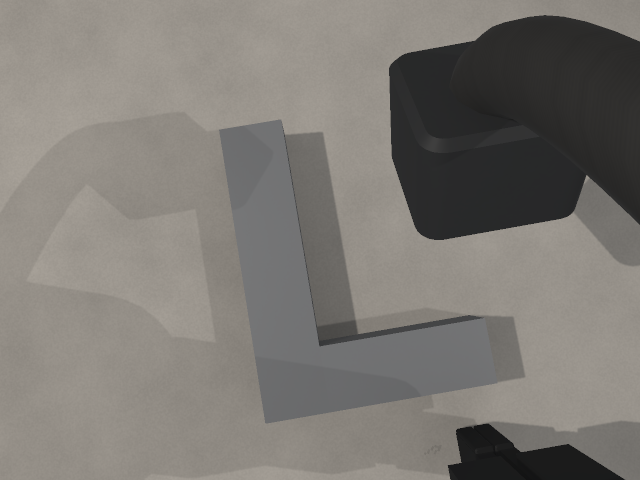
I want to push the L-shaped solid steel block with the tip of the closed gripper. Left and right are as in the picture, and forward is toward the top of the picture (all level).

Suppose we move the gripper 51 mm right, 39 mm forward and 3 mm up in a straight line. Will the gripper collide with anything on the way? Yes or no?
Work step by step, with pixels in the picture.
Path of the gripper's tip: (477, 452) to (624, 337)
Height above the table: 4 mm to 7 mm
Nothing is in the way.
Answer: No
